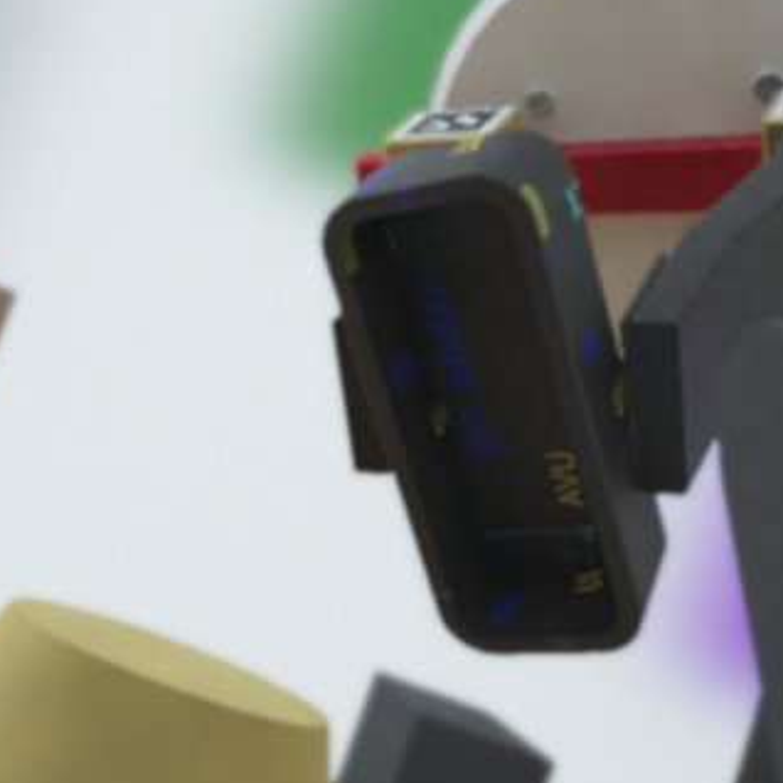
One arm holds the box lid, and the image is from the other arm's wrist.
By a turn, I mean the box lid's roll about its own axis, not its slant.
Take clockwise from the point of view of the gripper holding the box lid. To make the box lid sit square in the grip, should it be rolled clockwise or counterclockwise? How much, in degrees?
9 degrees counterclockwise
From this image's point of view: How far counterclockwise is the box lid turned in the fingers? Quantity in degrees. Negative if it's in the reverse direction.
9
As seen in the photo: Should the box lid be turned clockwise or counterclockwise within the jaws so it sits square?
clockwise
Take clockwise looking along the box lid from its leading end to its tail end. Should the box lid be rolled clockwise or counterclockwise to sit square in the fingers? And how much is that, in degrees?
9 degrees clockwise
